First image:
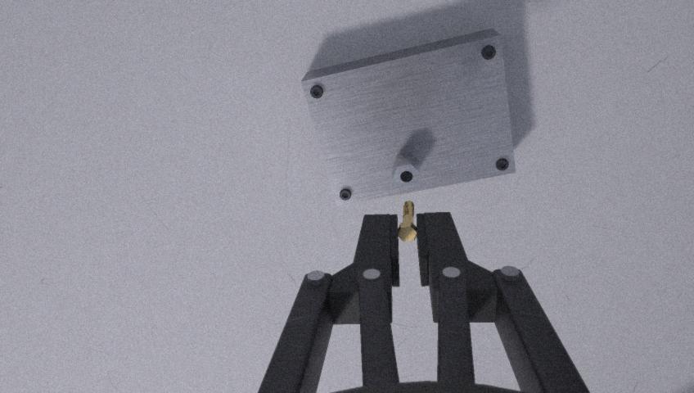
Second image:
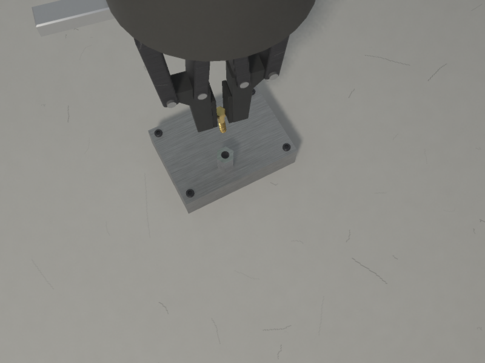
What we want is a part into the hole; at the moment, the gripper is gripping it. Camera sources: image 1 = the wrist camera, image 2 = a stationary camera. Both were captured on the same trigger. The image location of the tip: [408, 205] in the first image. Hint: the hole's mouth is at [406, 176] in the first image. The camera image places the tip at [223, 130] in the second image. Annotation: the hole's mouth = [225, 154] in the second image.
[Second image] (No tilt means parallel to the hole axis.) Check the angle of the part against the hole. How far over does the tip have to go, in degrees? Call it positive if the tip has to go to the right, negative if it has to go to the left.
-4°
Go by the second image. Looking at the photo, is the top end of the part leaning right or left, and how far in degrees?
Left, 4°
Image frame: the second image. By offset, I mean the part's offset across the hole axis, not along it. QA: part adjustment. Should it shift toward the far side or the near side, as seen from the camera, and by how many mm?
Near side, 1.8 mm
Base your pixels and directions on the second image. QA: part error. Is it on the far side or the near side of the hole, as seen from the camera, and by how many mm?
Far side, 1.8 mm
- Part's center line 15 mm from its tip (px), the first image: [407, 224]
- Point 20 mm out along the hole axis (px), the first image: [408, 198]
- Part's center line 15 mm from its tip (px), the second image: [220, 117]
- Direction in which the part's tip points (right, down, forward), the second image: [0.05, 0.39, 0.92]
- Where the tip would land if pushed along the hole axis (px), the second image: [224, 152]
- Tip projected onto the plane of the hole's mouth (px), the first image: [406, 172]
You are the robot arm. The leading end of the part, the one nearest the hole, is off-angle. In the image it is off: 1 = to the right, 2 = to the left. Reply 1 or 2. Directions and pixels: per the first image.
1
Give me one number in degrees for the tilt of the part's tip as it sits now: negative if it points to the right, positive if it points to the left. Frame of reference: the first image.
-3°
